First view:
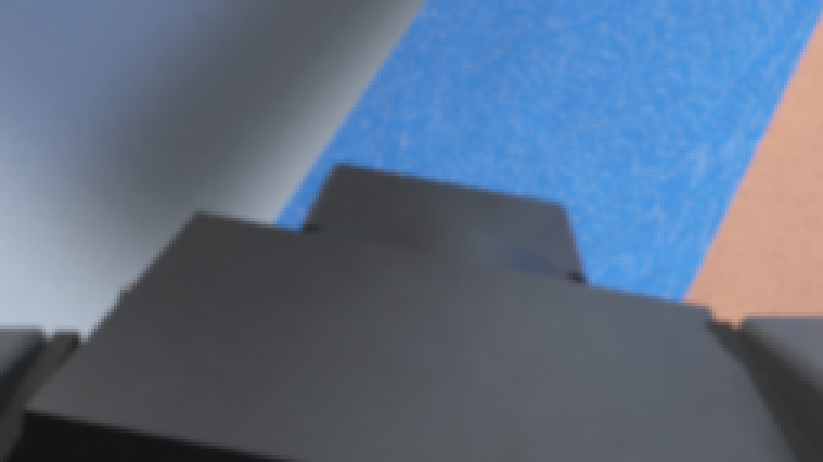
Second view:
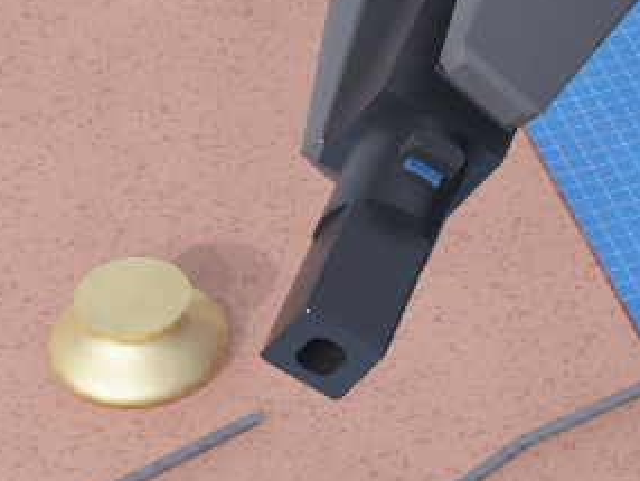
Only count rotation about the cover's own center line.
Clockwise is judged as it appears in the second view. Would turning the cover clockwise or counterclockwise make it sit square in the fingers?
clockwise
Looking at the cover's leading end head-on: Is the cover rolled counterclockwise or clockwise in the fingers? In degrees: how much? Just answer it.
counterclockwise, 10.8 degrees
